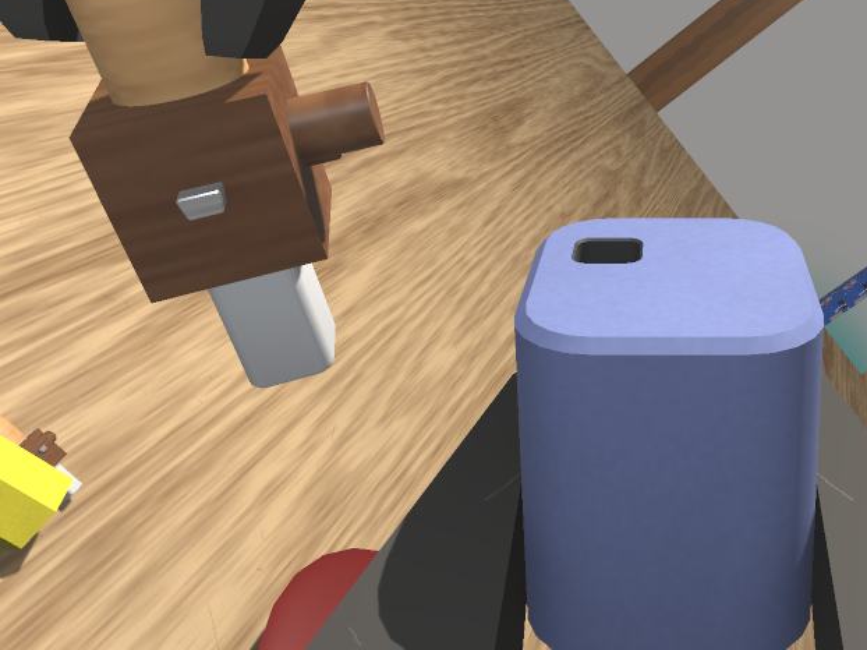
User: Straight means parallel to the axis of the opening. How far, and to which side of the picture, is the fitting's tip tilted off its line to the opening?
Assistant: 10° to the right
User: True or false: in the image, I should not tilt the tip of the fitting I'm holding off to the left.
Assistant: False
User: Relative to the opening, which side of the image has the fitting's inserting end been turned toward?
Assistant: Right
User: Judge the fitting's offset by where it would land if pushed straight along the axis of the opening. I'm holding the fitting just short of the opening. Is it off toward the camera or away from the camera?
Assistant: It's off toward the camera.
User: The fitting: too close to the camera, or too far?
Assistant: Too close
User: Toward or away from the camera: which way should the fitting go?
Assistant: Away from the camera
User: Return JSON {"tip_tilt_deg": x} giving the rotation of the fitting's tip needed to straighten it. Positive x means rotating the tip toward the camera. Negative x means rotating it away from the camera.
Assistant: {"tip_tilt_deg": 13}
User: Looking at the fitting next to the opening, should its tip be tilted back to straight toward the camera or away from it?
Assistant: Its tip should be tilted back toward the camera.
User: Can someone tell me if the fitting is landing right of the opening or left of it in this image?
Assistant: It's landing left of it.
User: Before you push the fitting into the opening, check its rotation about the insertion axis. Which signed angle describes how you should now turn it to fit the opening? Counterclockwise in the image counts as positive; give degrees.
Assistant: -14°
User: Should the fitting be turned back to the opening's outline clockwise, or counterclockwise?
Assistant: clockwise
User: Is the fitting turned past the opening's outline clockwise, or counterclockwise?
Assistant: counterclockwise
